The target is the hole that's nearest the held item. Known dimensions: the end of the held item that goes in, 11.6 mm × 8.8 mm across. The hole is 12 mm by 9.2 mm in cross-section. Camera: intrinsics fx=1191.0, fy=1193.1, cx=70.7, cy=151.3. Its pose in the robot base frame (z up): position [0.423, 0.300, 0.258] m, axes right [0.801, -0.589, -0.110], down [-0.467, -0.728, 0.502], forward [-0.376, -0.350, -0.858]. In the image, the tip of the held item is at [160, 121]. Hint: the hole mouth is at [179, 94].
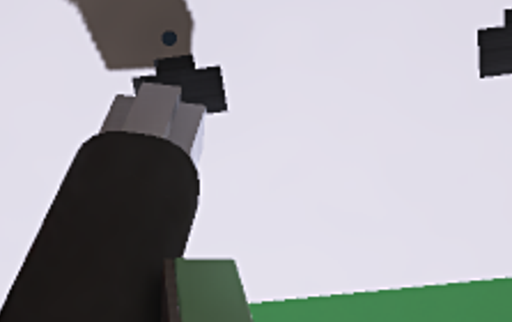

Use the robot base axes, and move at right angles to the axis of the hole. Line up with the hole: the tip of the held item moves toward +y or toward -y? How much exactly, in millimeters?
1.5 mm -y
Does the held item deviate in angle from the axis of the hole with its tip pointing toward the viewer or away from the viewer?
Toward
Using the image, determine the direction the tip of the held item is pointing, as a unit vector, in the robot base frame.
[0.13, -0.07, -0.99]
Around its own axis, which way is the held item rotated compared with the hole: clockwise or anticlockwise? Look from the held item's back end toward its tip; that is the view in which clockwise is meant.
Clockwise
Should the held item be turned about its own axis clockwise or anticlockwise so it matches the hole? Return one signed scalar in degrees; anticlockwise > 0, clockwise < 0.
13
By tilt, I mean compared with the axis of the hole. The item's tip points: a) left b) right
b
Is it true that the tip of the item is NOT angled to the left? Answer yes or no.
yes
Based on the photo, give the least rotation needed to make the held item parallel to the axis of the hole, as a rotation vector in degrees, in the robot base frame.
[4, 7, 0]
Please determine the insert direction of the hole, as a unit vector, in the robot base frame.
[0.00, 0.00, -1.00]
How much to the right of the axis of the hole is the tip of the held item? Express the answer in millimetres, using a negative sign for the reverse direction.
-2.3
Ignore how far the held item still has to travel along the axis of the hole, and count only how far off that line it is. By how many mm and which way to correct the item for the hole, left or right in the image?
2.3 mm right
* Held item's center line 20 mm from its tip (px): [127, 205]
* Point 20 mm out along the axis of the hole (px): [174, 171]
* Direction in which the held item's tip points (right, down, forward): [0.25, -0.51, 0.82]
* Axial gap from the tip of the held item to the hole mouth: 7.9 mm
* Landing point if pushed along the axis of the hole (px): [162, 92]
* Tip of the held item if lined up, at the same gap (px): [177, 122]
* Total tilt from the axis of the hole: 8°
